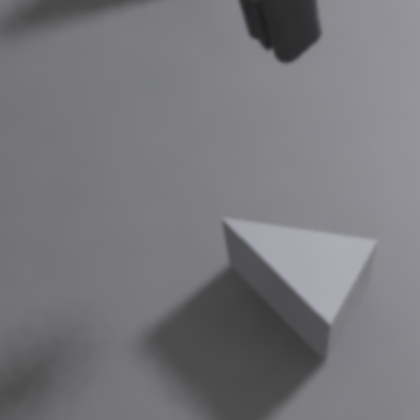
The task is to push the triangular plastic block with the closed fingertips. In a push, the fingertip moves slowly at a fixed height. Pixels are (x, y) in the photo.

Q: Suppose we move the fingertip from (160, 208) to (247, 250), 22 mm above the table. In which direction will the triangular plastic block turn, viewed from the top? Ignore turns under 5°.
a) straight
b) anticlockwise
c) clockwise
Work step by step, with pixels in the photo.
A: In the photo, it goes mostly right.
The center of mass is at (308, 282).
The push's line passes through the center of mass.
Pushing right, through the center of mass, slides it with almost no turn.
Answer: a
